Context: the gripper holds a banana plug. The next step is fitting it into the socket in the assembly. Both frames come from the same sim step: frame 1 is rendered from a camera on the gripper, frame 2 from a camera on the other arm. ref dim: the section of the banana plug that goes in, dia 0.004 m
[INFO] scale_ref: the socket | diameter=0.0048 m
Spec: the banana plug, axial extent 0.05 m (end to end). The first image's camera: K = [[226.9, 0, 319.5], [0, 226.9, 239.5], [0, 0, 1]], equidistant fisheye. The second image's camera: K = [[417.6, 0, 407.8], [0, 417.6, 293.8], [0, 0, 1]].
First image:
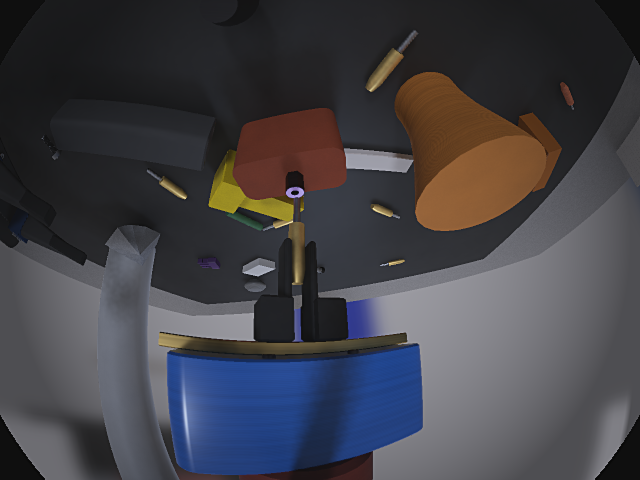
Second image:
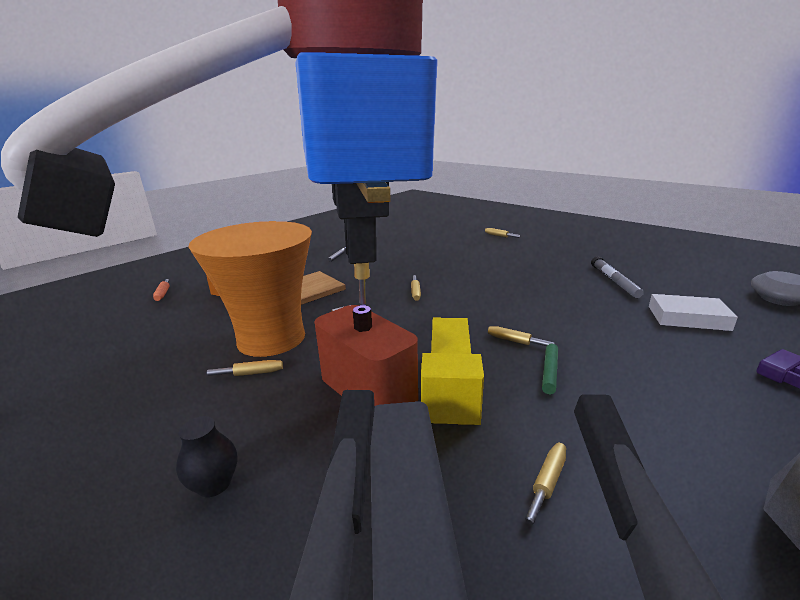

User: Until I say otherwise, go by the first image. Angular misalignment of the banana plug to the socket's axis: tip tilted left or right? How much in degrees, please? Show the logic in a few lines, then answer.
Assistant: Tip at (297, 198)
30 mm back along its center line: (296, 246)
If it were straight, that would be at (299, 245)
The difference has a component of 3.1 px left
At about 1.94 px/mm, that's 3.1 / 1.94 = 1.6 mm
Its back end leans asin(1.6 / 30) = 3° that way, so its tip points right
=> right, 3°

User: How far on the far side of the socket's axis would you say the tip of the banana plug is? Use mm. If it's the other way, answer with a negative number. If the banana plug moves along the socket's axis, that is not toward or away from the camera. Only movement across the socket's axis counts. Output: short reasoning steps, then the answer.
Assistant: The first image: tip at (297, 198), socket at (295, 192)
The second image: tip at (363, 303), socket at (361, 309)
Let g be the gap along the axis, d the offset away from the first image's camera, and s the offset to the right in the first image
s ≈ 1.0 mm
In the first image it looks 3.4 mm out along the axis: 0.79 g + 0.62 d = 3.4
In the second image it looks 1.0 mm across the axis (right is positive): 0.91 d - 0.42 s = 1.0
Solving: g = 3.1 mm, d = 1.6 mm
=> +1.6
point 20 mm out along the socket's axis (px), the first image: (296, 222)
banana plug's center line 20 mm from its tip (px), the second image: (361, 273)
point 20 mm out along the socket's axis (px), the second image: (359, 278)
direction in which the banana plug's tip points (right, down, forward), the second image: [-0.02, 0.89, 0.46]
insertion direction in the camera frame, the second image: [0.02, 0.90, 0.43]
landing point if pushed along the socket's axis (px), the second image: (363, 308)
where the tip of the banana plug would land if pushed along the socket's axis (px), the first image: (296, 194)
